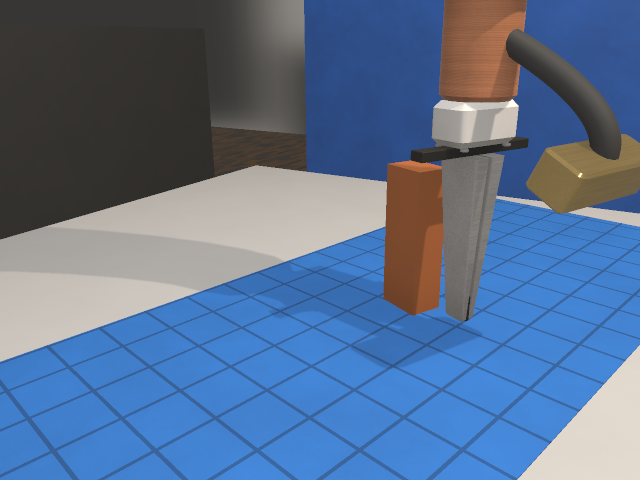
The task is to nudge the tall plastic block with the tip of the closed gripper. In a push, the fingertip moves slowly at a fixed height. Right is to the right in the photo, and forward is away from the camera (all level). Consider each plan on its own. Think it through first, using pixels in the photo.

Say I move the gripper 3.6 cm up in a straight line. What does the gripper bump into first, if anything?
Path of the gripper's tip: (458, 316) to (463, 264)
Height above the table: 1.3 cm to 4.9 cm
Nothing is in the way.
Answer: Nothing

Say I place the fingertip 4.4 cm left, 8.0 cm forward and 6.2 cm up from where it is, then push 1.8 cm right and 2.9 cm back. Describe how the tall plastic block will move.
Center of mass: (413, 237)
Path: (380, 193) to (410, 203)
The push is 7.5 cm up, and the edge of the base is 1.7 cm past the center of mass.
Tipping takes table friction over about 0.2, and most tables have more.
Answer: It starts to tip over.

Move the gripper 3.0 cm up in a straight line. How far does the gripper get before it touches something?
Path of the gripper's tip: (458, 316) to (462, 273)
Height above the table: 1.3 cm to 4.3 cm
Nothing is in the way.
Answer: All the way

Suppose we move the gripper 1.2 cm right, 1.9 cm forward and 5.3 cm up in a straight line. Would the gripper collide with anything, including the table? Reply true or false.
Path of the gripper's tip: (458, 316) to (476, 229)
Height above the table: 1.3 cm to 6.6 cm
Nothing is in the way.
Answer: false
